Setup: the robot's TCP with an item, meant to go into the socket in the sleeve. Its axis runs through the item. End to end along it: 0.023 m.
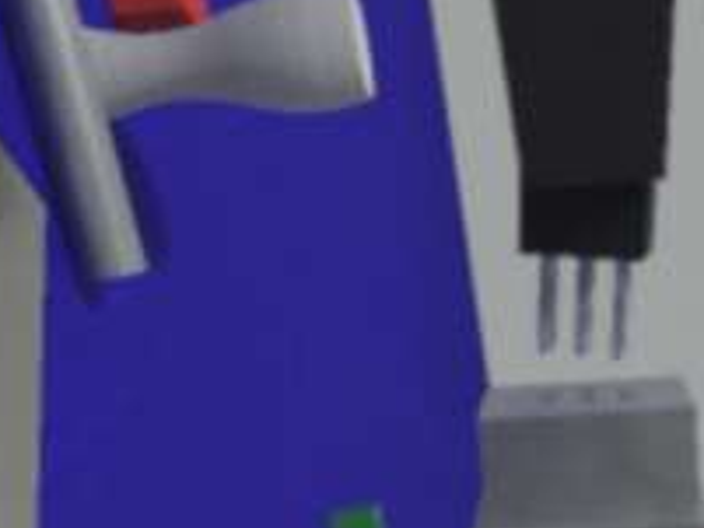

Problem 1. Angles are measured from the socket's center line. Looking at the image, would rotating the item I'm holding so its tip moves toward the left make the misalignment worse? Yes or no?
Yes

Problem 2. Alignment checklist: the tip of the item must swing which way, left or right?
right

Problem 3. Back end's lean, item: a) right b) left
a

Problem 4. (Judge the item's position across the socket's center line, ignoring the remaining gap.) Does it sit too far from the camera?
Yes.

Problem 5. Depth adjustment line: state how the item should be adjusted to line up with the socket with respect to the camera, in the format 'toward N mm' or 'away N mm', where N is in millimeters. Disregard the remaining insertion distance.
toward 7 mm
